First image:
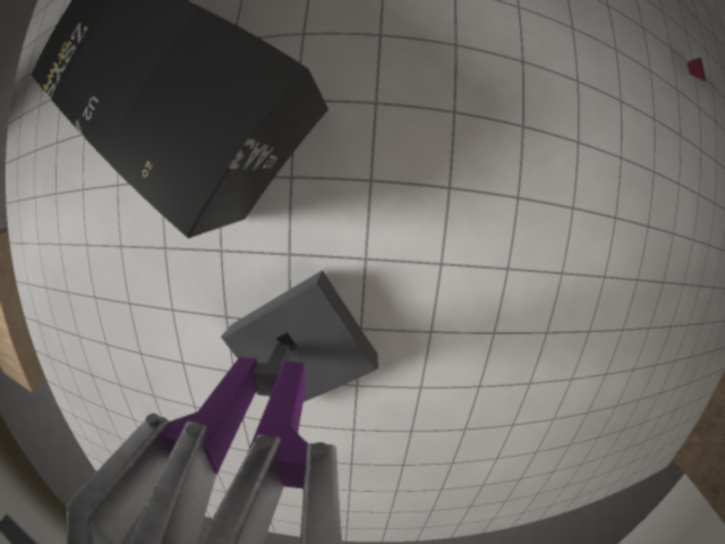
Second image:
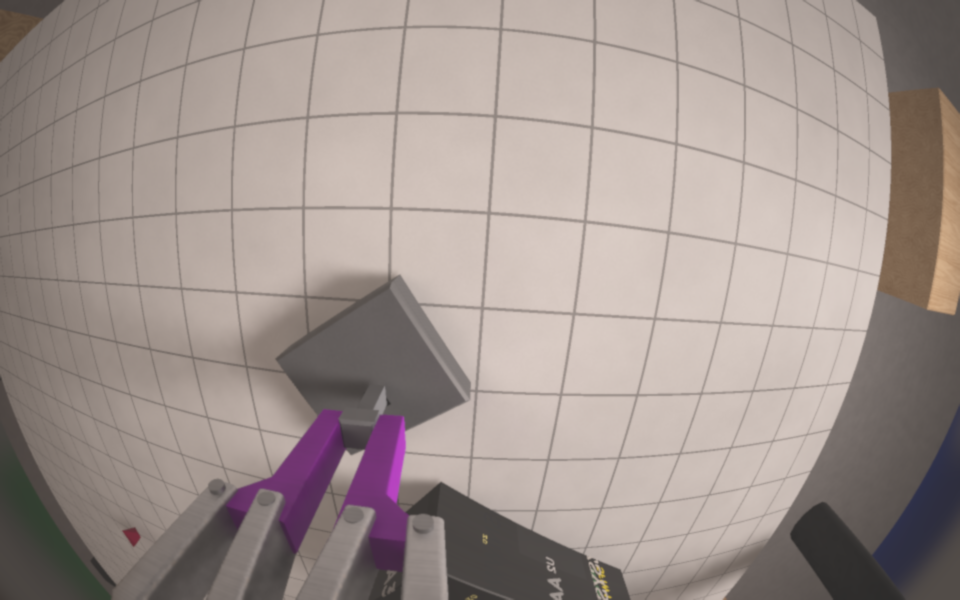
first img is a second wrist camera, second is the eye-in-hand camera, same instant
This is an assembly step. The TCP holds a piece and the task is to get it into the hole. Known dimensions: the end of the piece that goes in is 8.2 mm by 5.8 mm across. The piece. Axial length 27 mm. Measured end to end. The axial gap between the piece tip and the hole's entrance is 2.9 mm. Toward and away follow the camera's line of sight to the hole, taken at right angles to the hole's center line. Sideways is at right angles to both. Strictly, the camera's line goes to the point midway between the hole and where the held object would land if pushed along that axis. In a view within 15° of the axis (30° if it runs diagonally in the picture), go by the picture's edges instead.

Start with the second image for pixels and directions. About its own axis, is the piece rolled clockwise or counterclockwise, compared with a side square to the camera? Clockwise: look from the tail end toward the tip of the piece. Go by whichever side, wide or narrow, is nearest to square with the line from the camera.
Counterclockwise

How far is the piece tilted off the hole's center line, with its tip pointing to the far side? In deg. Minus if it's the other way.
0

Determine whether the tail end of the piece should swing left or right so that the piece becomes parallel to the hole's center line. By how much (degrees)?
0°
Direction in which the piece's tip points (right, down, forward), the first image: [0.00, -0.27, 0.96]

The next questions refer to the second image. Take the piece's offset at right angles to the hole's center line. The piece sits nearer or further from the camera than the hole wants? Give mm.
Nearer, 4 mm.

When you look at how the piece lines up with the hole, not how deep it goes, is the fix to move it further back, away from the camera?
Yes
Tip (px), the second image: [378, 394]
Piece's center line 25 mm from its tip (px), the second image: [359, 433]
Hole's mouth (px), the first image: [287, 342]
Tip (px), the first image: [283, 352]
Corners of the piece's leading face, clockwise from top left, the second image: [369, 384], [384, 385], [386, 404], [371, 403]

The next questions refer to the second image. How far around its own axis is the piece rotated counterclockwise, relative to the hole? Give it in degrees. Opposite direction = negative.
-32
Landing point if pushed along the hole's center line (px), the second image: [380, 390]
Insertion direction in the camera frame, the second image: [0.01, -0.28, 0.96]
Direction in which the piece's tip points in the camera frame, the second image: [0.02, -0.28, 0.96]
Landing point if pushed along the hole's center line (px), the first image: [284, 348]
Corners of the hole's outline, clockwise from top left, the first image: [275, 338], [287, 332], [298, 347], [287, 353]
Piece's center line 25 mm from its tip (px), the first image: [269, 383]
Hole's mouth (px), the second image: [377, 398]
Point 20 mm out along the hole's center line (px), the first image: [276, 366]
